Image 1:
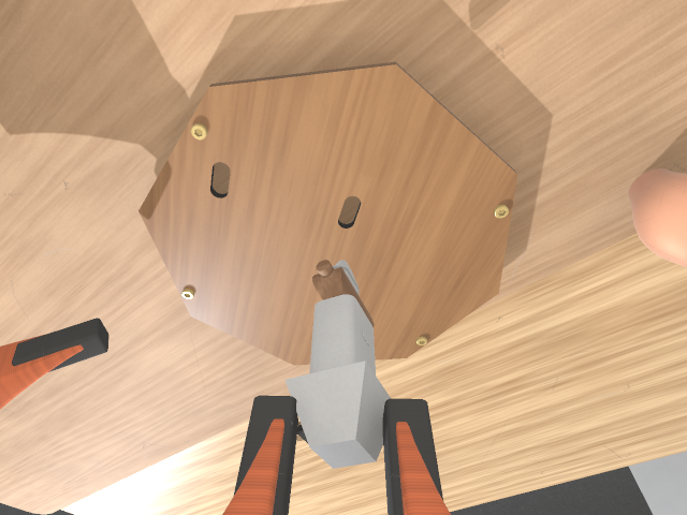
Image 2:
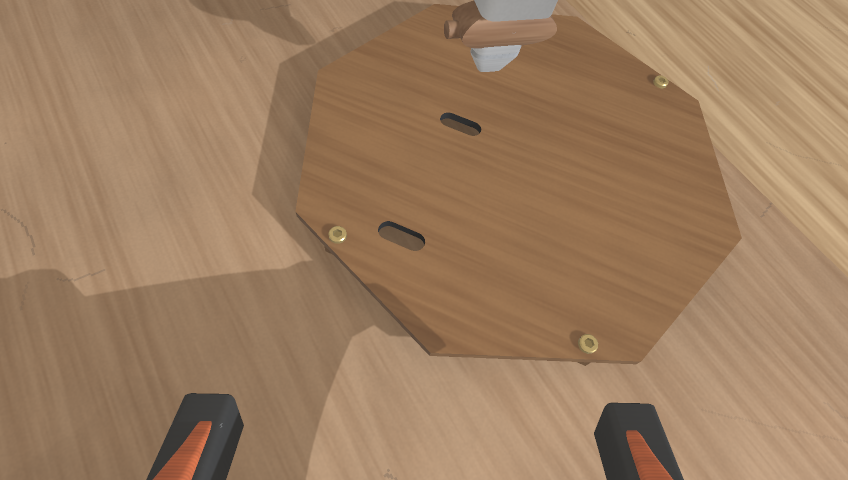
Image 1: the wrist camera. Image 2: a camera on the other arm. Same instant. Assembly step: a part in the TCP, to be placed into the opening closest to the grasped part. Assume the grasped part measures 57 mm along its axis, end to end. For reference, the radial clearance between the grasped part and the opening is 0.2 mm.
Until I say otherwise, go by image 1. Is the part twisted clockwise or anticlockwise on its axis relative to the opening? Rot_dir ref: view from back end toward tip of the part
anticlockwise
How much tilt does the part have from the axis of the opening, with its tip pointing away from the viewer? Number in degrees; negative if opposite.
-4
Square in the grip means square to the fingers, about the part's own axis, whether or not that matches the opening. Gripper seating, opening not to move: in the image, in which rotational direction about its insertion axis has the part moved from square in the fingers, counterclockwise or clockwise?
Counterclockwise
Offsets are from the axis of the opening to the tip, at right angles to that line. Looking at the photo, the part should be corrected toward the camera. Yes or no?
Yes
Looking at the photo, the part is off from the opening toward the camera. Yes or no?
No
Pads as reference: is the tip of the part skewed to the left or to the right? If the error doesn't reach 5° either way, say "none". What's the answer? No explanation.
none
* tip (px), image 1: (345,267)
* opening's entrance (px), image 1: (349,212)
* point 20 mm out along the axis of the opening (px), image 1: (349,247)
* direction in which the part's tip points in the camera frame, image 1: [0.01, -0.68, 0.73]
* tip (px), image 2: (489,67)
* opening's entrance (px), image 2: (460,124)
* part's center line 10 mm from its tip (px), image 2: (499,37)
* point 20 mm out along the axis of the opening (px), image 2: (471,75)
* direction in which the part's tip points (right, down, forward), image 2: [-0.15, 0.46, 0.88]
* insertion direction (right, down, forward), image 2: [-0.09, 0.47, 0.88]
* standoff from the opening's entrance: 24.9 mm
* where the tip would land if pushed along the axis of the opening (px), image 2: (472,129)
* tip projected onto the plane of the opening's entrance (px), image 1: (345,222)
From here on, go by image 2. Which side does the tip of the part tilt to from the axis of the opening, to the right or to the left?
left
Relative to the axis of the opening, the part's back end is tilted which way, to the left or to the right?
right
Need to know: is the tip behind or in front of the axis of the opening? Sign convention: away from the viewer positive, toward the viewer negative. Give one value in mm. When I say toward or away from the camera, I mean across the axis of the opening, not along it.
-0.9
